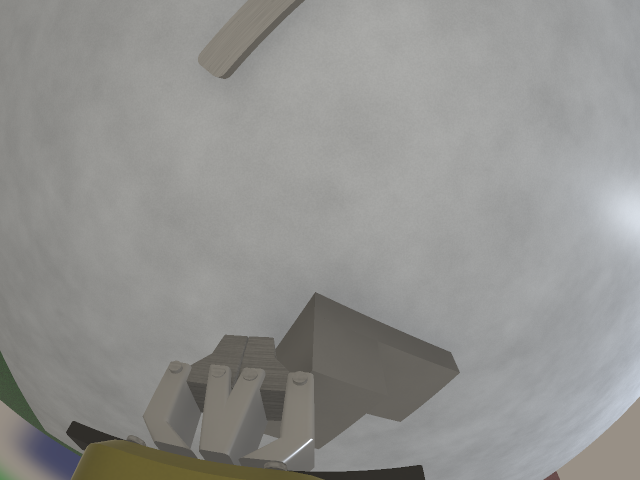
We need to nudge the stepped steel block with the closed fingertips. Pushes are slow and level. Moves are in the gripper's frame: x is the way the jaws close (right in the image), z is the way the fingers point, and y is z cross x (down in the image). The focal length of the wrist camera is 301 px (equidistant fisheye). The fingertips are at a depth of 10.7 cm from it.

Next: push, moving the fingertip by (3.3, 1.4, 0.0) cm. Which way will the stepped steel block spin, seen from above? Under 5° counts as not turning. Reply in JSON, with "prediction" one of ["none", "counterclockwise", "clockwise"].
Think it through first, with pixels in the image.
The push goes from (251, 353) to (337, 379).
In the image, it goes mostly right.
The center of mass is at (347, 376). Projected to the push's height, it's at (350, 414).
The push's line passes above the center of mass.
Pushing right, above the center of mass, turns it clockwise.
Answer: {"prediction": "clockwise"}
